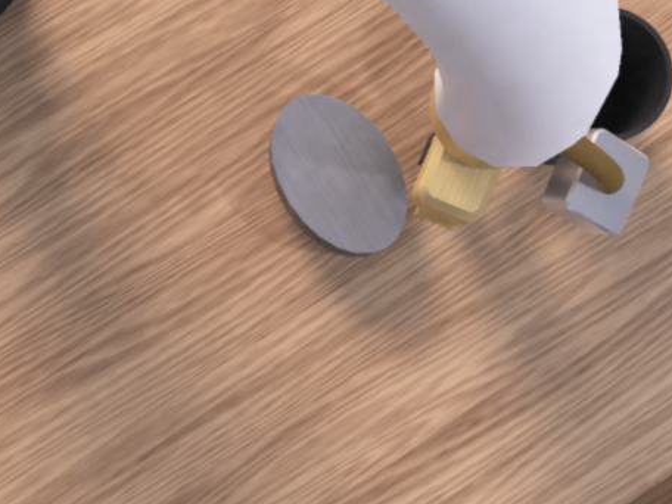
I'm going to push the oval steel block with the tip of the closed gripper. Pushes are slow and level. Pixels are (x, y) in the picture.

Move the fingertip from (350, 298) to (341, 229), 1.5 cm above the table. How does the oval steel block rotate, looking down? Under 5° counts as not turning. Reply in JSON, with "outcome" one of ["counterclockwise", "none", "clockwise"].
{"outcome": "none"}
